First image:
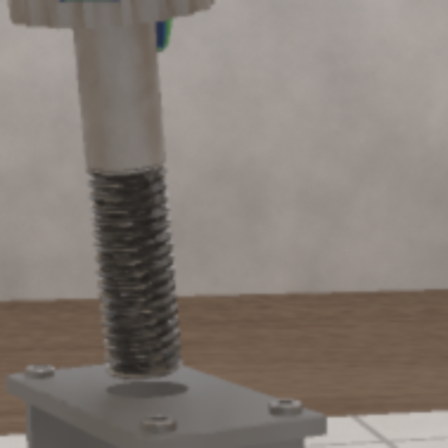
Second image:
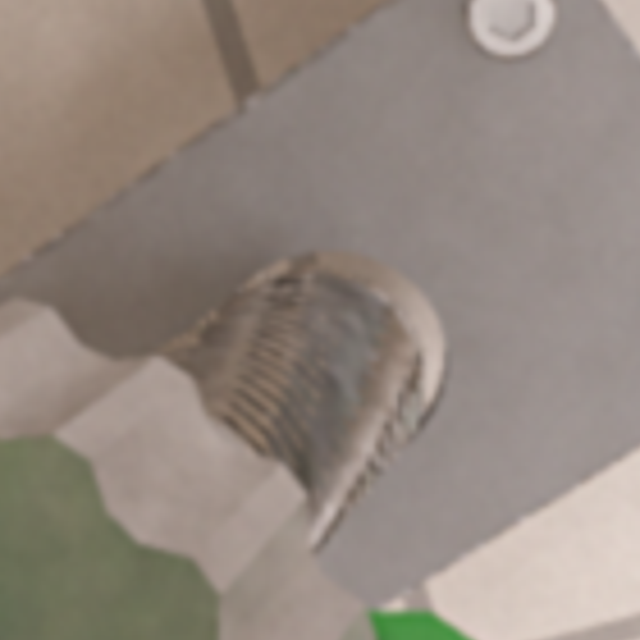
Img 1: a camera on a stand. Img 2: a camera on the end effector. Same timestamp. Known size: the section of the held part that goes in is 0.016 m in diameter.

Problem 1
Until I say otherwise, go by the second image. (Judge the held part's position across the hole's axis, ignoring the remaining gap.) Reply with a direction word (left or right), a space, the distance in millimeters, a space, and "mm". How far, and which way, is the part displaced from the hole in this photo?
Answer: left 1 mm
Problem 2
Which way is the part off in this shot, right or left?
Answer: It's off to the left.
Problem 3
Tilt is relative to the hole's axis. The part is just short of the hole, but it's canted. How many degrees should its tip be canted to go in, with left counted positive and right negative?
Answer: +11°
